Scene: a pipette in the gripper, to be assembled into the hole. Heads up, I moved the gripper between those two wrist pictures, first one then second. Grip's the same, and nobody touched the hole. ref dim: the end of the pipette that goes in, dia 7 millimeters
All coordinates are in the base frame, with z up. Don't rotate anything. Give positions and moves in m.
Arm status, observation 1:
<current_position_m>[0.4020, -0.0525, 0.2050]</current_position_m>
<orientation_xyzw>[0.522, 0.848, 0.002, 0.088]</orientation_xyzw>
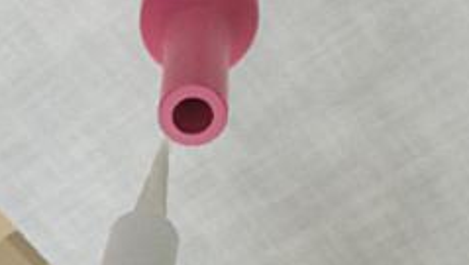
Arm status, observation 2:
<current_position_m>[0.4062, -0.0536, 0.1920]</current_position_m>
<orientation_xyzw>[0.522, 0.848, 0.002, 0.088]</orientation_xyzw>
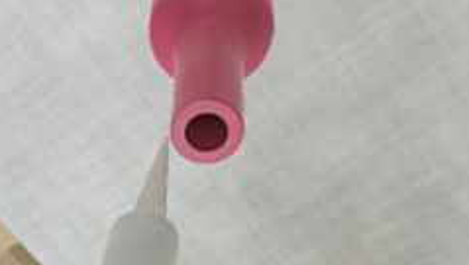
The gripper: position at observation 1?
[0.4020, -0.0525, 0.2050]
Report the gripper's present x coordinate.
0.4062 m
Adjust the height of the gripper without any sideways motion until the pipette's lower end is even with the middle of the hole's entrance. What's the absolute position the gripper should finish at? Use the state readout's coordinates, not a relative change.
[0.4062, -0.0536, 0.1848]
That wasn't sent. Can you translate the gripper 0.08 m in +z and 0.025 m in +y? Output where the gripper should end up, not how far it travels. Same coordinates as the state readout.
[0.4062, -0.0286, 0.2720]
